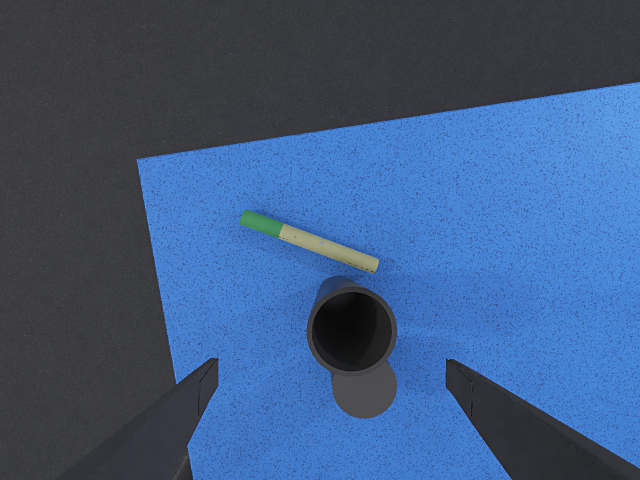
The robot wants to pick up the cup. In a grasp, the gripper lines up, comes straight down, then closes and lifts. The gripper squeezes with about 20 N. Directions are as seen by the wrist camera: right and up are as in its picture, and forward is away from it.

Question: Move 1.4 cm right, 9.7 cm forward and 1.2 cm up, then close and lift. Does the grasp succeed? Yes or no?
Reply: Yes

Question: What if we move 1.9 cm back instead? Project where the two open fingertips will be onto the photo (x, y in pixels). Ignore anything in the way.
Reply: (203, 391) and (464, 392)

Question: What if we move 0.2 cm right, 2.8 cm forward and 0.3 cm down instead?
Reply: (240, 355) and (429, 356)

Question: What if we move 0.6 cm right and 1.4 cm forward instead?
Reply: (240, 359) and (445, 360)

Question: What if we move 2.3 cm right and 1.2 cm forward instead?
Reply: (276, 360) and (483, 362)

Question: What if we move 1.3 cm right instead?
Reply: (247, 371) and (473, 372)

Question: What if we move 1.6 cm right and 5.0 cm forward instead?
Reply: (272, 336) and (439, 337)

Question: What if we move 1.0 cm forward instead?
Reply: (225, 362) and (437, 363)

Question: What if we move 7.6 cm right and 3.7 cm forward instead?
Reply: (378, 343) and (555, 345)
